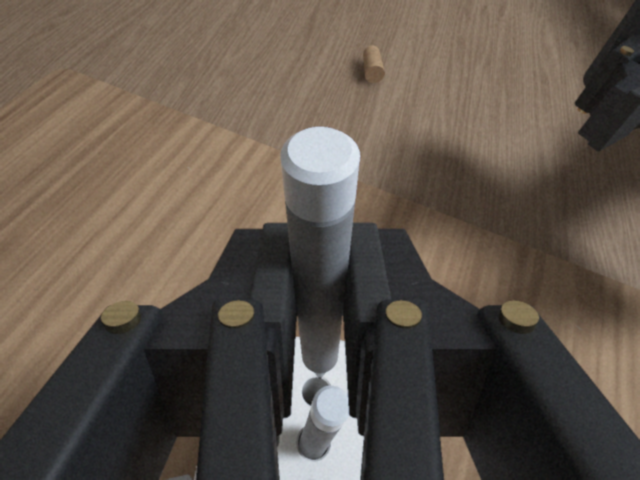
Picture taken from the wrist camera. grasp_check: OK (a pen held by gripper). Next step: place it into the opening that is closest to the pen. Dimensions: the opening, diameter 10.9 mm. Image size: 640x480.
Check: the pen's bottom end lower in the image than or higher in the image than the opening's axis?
Lower
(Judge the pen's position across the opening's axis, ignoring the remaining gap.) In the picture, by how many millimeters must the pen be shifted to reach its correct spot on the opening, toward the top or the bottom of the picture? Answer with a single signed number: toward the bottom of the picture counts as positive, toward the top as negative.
-4.9 mm
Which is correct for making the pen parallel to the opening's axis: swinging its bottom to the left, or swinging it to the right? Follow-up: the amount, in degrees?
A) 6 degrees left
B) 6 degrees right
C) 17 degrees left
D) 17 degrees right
A
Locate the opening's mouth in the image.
(316, 391)
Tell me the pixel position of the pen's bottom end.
(320, 377)
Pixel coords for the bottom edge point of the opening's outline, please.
(316, 406)
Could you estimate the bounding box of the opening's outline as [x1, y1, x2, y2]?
[301, 376, 330, 406]
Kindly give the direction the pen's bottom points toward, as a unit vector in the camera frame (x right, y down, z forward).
[0.00, 0.56, 0.83]
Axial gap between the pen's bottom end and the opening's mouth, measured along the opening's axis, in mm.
34.3 mm
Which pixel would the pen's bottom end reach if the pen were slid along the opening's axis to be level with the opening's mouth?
(310, 405)
